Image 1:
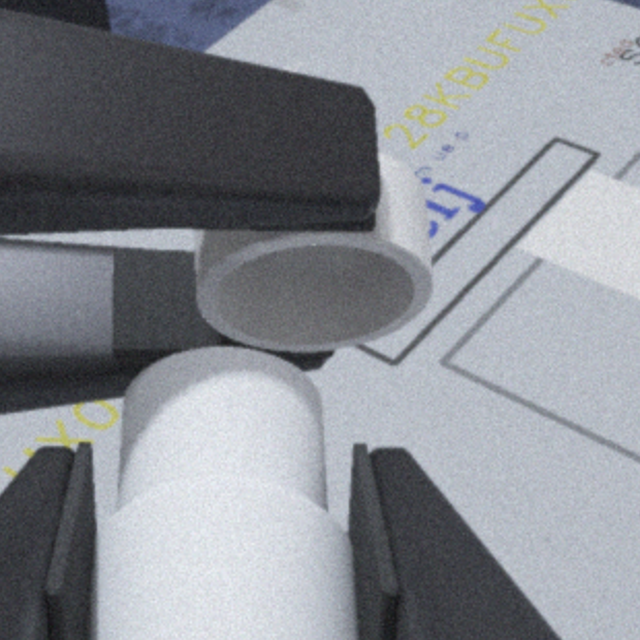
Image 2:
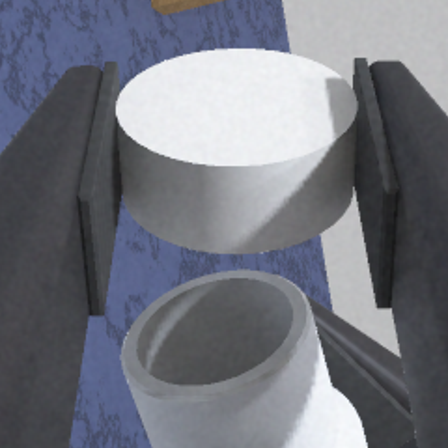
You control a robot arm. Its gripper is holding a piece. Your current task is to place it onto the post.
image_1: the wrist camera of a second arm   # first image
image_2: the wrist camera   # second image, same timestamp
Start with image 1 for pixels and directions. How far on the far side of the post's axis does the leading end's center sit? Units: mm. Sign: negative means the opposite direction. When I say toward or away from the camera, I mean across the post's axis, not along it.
-6
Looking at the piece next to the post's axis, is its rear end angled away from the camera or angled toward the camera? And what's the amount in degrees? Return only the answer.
13° toward
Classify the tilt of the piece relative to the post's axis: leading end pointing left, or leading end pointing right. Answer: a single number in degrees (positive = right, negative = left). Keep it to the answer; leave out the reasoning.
1
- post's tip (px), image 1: (222, 409)
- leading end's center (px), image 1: (314, 298)
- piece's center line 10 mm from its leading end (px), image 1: (311, 234)
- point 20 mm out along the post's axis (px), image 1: (222, 296)
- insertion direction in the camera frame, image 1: [0.00, 0.85, -0.53]
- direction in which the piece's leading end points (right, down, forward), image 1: [0.02, 0.94, -0.33]
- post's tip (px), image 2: (214, 328)
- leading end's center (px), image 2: (238, 186)
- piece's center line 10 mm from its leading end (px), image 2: (237, 123)
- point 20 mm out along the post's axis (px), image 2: (175, 207)
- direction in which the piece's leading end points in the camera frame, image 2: [0.00, 0.87, 0.49]
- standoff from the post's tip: 14 mm
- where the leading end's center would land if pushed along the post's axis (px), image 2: (261, 266)
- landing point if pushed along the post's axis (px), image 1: (318, 380)
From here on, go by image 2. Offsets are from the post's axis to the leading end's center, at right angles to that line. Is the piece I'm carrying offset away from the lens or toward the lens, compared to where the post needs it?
It's offset away from the lens.
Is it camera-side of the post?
No.
